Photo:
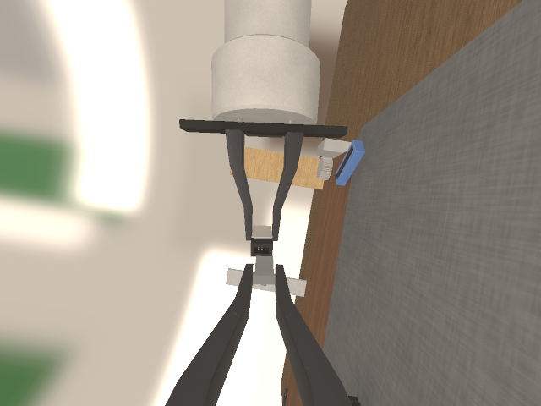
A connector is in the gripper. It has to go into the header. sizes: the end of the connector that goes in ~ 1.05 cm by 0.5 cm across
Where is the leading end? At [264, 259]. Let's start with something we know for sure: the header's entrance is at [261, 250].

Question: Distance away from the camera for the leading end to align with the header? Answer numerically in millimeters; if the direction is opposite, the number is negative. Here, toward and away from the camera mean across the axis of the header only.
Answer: +5
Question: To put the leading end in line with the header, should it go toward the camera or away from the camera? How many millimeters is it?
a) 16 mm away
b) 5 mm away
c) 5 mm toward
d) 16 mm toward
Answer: b
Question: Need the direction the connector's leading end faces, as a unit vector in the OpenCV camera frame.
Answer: [-0.01, -0.30, 0.96]
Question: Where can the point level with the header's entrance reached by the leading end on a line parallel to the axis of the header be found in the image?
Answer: [264, 243]
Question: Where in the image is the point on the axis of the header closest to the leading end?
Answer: [261, 266]
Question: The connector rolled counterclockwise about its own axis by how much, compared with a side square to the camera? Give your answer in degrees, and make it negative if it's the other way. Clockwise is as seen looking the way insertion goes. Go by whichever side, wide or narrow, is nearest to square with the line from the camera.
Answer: 0
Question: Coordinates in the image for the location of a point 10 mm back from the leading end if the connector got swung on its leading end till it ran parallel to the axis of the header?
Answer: [264, 269]
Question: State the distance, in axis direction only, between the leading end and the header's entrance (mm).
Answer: 19 mm
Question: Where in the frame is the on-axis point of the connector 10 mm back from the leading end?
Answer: [264, 269]
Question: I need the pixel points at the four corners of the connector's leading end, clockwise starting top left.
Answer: [256, 255], [273, 256], [272, 263], [256, 262]
